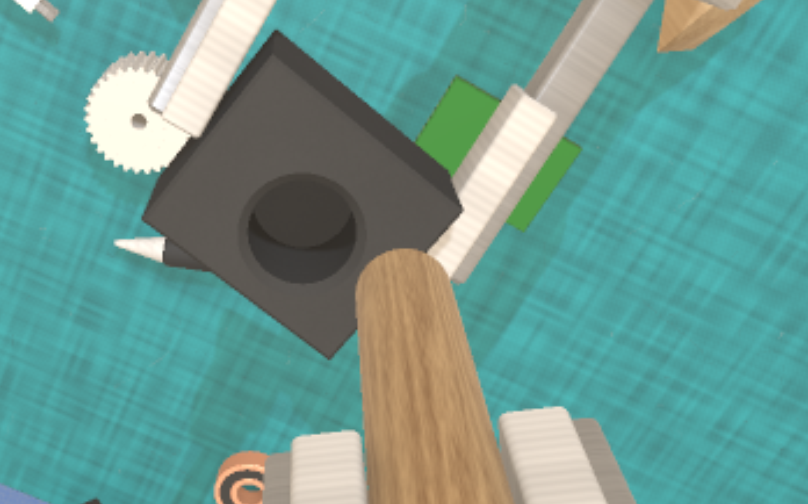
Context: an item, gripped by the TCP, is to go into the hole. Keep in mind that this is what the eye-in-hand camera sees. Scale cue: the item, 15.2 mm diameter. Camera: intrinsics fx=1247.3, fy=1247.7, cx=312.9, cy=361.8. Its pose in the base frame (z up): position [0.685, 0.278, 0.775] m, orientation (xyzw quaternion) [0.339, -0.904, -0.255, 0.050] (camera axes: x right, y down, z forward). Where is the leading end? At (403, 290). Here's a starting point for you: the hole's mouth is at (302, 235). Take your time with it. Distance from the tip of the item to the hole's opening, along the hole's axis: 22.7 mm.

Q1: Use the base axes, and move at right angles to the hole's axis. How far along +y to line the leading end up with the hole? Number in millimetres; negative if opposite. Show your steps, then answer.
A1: Move right ≈ -15.9 mm, along [-0.70, -0.71, -0.10]
Move farther from the camera ≈ -3.2 mm, along [-0.72, 0.69, 0.09]
y: -15.9 × -0.71 + -3.2 × 0.69 = 9.1 mm
Answer: +9.1
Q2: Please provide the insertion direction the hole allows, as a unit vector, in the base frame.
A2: [0.00, 0.13, -0.99]
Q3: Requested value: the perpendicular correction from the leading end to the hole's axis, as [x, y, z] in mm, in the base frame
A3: [13.4, 9.1, 1.2]
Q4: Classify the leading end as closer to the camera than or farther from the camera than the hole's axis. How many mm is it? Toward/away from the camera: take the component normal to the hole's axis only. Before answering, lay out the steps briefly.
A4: Leading end at (403, 290), hole at (302, 235)
Gap along the axis ≈ 22.7 mm
Pushed straight in, it lands at (394, 244)
Its miss has a component of 17.2 px farther from the camera
Scale that way ≈ 5.43 px/mm
Offset = 17.2 / 5.43 = 3.2 mm
Answer: farther, 3.2 mm
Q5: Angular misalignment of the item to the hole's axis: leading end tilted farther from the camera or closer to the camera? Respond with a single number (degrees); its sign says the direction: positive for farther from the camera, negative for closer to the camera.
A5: +2
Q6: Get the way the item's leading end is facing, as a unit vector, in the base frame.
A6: [-0.03, 0.15, -0.99]
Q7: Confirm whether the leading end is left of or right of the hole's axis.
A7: right
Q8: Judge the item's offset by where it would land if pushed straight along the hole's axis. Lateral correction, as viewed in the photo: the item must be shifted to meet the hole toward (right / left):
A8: Left
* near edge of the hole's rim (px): (296, 182)
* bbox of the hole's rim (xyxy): [247, 182, 356, 287]
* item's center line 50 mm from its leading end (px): (425, 422)
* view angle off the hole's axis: 18°
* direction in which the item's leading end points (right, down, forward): [0.01, -0.37, 0.93]
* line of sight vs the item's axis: 19°
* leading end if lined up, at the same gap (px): (301, 281)
